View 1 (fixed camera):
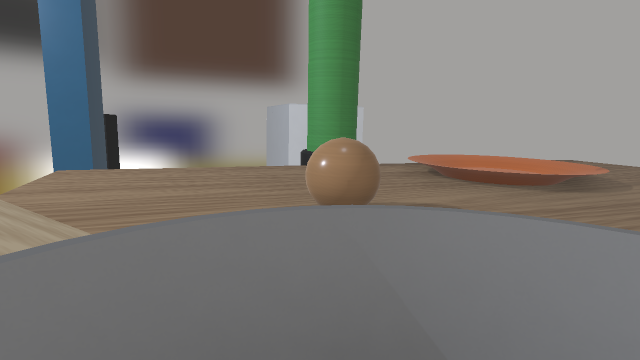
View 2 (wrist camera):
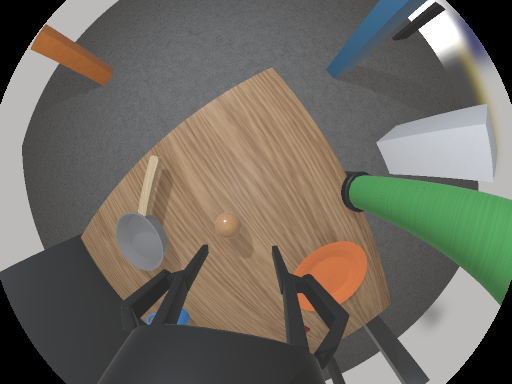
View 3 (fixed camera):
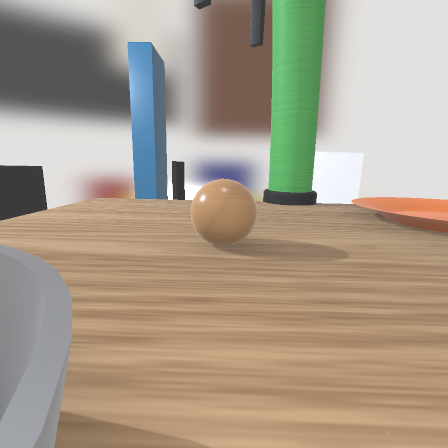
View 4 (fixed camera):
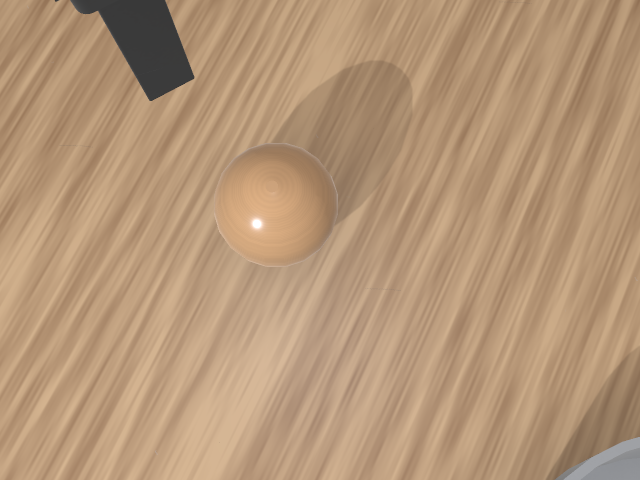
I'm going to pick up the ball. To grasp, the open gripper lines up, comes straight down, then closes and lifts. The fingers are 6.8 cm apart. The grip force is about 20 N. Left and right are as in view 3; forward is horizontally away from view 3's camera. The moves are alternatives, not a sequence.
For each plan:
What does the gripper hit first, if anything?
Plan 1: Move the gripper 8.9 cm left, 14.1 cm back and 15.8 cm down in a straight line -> The pan
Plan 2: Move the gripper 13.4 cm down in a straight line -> The ball
